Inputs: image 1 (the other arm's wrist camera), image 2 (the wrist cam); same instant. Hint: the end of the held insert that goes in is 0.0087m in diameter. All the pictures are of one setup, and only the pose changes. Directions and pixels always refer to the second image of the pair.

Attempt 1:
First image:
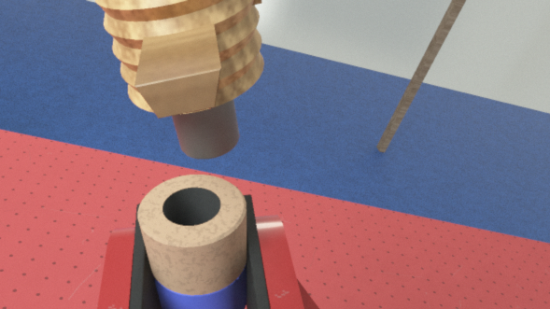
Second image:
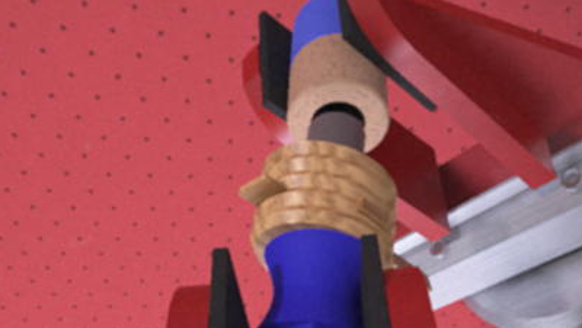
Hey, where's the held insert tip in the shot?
(336, 132)

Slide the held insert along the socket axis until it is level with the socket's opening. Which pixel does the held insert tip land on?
(336, 95)

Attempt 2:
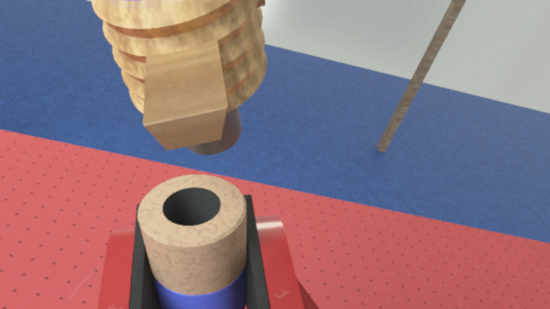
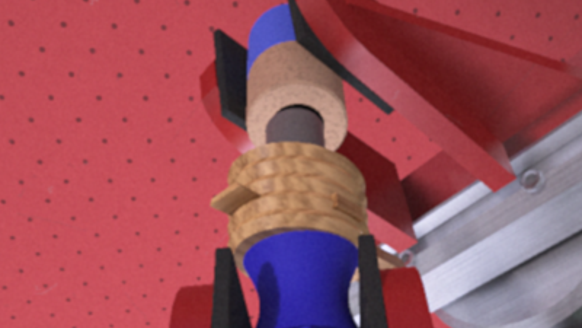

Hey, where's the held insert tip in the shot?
(294, 128)

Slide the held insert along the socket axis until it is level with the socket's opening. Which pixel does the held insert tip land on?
(292, 92)

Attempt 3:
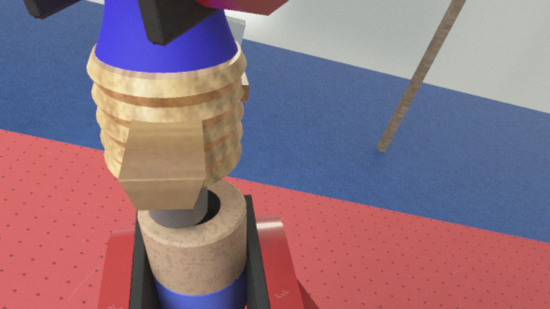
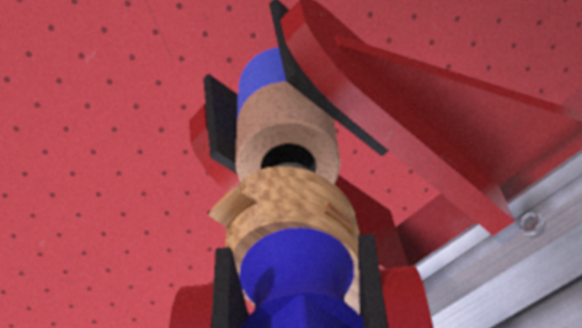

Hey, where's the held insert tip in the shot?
(289, 185)

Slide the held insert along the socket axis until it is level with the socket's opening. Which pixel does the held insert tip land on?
(289, 181)

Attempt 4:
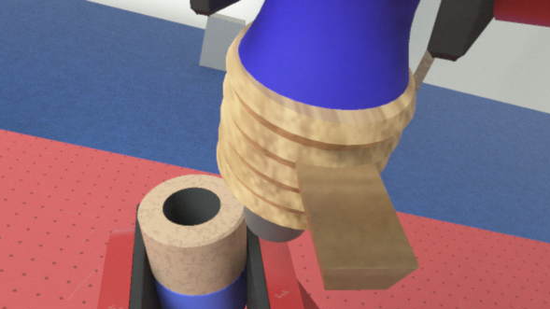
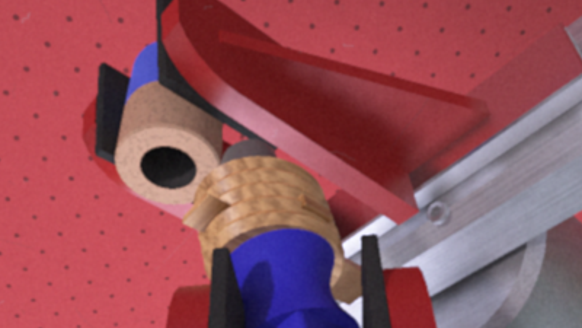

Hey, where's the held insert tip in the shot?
(248, 161)

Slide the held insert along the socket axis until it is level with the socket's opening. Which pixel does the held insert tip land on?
(248, 150)

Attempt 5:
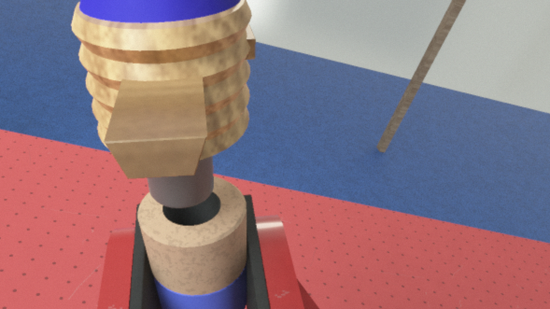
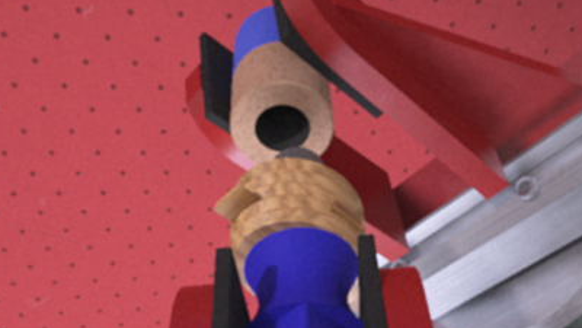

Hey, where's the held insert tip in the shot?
(296, 169)

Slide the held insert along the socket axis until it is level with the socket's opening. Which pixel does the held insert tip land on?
(295, 144)
